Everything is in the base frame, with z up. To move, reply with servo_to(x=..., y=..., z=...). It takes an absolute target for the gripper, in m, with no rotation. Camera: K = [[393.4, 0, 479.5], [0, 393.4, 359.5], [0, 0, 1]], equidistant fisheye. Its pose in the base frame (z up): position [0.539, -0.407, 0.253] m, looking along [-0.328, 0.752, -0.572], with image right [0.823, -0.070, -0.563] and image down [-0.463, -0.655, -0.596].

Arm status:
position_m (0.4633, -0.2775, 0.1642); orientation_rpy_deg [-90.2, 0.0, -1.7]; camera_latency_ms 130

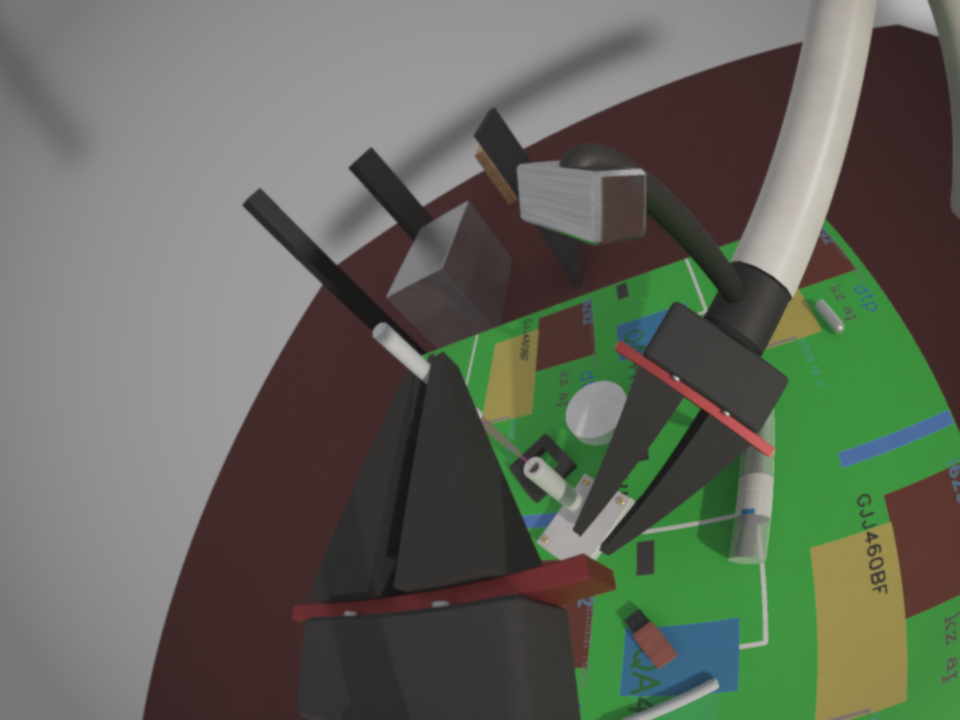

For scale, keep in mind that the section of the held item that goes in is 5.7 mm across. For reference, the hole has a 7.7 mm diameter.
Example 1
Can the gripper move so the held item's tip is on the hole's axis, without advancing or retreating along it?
servo_to(x=0.4627, y=-0.2769, z=0.1642)
